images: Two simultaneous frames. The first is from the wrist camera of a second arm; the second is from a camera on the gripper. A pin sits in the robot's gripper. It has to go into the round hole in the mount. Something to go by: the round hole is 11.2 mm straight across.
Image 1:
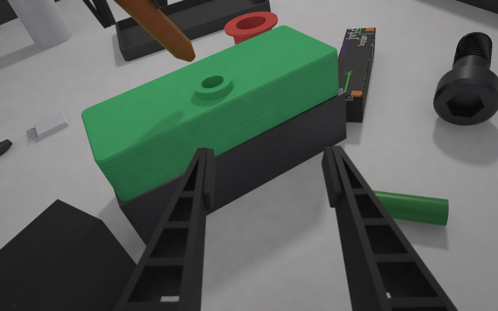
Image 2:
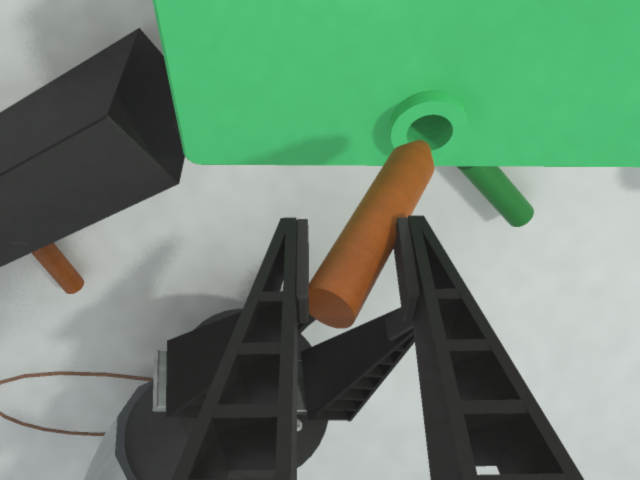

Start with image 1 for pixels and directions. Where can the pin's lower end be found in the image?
[192, 58]

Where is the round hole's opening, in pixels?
[212, 81]

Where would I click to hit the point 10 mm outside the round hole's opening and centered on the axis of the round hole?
[206, 62]

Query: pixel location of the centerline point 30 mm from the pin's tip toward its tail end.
[141, 9]

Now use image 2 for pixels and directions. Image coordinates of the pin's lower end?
[421, 148]

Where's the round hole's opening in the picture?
[429, 133]

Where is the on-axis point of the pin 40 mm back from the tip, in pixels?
[348, 273]

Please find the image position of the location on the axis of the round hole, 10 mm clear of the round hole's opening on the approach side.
[435, 160]

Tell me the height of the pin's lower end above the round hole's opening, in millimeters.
12 mm

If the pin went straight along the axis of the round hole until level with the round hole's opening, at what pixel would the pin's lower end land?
[414, 114]

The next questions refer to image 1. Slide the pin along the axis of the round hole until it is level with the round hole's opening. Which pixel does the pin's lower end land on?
[199, 81]

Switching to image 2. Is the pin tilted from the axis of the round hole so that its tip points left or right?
right

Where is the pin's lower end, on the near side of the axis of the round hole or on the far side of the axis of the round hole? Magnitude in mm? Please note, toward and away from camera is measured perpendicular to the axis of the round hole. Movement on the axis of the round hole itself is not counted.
near side, 7 mm

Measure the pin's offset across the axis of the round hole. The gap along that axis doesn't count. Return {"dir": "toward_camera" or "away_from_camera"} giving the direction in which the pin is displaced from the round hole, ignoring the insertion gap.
{"dir": "toward_camera"}

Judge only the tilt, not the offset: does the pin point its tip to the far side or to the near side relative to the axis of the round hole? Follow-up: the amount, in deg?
far side, 10°

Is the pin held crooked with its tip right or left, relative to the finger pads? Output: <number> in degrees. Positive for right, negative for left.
27

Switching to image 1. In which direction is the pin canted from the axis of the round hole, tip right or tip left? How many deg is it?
right, 26°

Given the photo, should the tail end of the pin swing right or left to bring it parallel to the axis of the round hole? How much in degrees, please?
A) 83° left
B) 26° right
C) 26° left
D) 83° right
B
